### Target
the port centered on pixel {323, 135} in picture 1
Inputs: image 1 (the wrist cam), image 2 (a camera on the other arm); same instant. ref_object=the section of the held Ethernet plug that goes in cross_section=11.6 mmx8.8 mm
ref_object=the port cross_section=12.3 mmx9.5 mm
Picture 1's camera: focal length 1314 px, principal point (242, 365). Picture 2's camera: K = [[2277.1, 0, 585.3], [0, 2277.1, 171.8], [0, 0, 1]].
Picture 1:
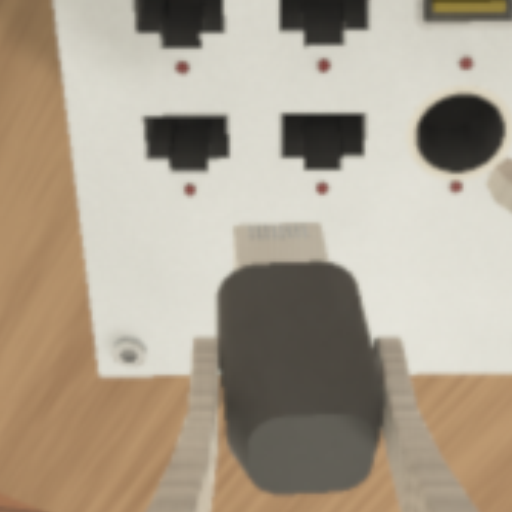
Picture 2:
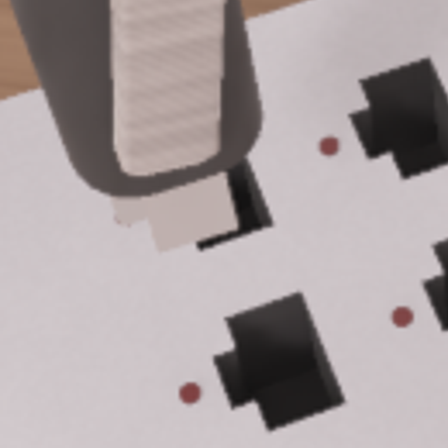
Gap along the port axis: 22.3 mm
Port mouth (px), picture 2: (284, 360)
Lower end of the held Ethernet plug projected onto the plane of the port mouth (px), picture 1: (277, 161)
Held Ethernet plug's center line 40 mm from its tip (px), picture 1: (308, 441)
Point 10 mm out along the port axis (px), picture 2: (271, 305)
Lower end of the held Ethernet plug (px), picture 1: (276, 243)
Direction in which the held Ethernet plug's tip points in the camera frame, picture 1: [-0.07, -0.62, 0.78]
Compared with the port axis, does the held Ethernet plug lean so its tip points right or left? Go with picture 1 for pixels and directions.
Left
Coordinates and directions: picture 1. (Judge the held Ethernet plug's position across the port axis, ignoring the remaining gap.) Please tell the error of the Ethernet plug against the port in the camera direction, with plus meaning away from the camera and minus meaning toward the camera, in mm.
+4.0 mm
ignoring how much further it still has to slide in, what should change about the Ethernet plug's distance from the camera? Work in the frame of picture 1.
make it closer
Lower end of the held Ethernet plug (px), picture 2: (178, 181)
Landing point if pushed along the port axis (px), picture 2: (216, 314)
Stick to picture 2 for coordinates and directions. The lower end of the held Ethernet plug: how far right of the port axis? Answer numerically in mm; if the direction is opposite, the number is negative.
-4.7
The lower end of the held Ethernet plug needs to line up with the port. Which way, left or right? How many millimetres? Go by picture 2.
Right, 4.7 mm
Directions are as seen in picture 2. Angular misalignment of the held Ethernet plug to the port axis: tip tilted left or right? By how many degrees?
0 degrees
